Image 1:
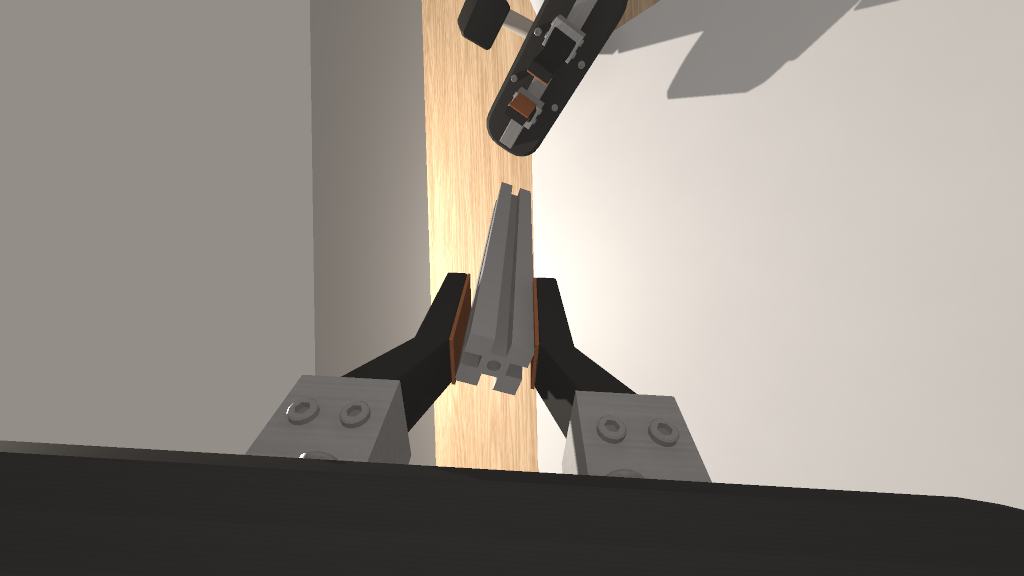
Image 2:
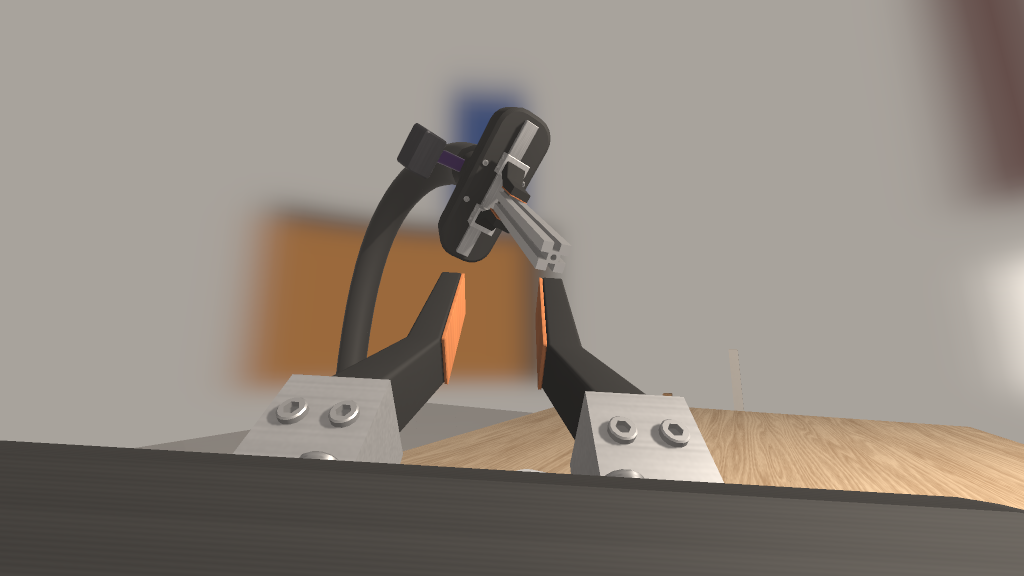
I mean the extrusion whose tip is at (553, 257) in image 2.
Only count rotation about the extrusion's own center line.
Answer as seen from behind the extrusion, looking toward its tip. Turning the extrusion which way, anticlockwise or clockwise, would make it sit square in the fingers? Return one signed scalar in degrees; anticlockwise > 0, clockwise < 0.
+15.3
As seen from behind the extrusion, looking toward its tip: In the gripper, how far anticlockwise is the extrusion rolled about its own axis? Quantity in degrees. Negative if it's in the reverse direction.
-15.3
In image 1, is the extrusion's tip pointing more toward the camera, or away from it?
away
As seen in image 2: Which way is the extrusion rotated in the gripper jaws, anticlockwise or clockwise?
anticlockwise
